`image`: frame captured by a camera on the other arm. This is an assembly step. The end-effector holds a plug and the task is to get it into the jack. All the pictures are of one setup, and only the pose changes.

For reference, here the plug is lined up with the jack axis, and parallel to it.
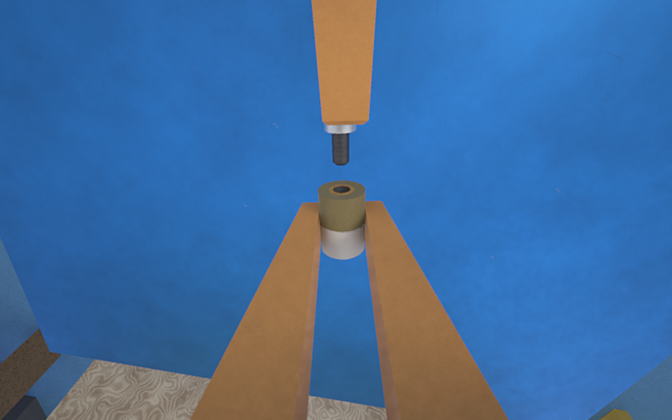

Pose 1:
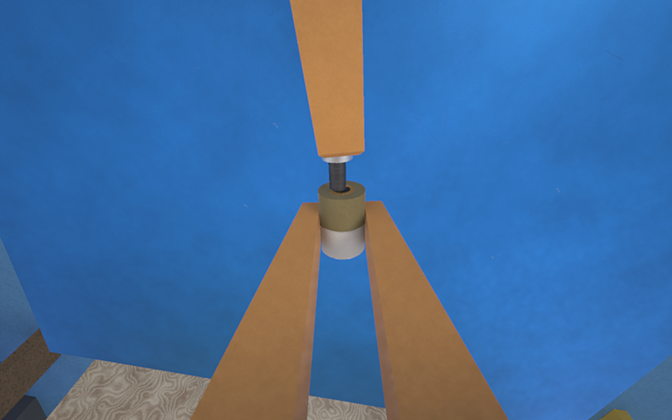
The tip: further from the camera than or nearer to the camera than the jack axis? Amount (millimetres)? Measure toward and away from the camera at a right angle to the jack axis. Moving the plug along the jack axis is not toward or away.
nearer, 3.6 mm
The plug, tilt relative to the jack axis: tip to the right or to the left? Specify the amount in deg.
left, 0.1°
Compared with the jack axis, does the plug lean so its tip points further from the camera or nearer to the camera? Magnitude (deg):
further, 0.9°
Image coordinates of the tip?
(337, 189)
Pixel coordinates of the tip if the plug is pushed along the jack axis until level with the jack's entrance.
(338, 194)
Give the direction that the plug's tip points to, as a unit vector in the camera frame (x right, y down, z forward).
[0.03, 0.87, 0.49]
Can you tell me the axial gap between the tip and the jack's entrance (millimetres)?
1.6 mm

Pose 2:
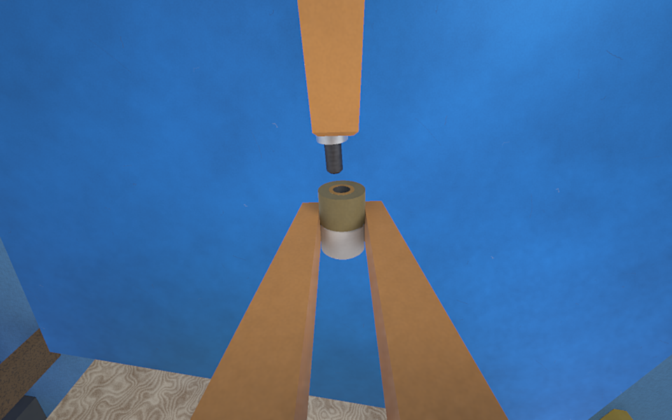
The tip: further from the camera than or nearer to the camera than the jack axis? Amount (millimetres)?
nearer, 0.3 mm
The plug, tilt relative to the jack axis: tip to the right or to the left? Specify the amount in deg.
right, 2.5°
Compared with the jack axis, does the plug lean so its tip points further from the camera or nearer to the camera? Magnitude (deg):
further, 3.3°
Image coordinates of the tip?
(334, 171)
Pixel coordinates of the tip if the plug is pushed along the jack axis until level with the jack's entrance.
(335, 189)
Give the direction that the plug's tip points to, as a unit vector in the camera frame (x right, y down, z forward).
[0.07, 0.85, 0.52]
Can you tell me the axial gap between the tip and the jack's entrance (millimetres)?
6.6 mm
